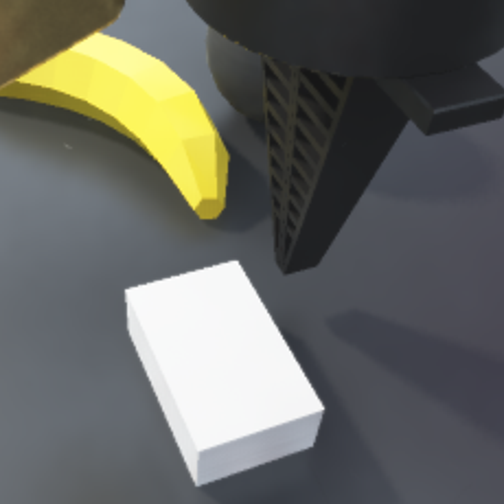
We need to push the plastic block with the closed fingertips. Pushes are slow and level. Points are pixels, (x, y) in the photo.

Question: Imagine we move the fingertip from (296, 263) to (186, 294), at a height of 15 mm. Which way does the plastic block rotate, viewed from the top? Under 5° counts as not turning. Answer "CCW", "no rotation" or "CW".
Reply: CCW

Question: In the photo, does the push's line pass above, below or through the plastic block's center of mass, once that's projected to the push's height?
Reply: Above it

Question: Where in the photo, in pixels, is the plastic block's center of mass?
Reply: (217, 366)

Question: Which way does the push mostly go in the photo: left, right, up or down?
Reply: left
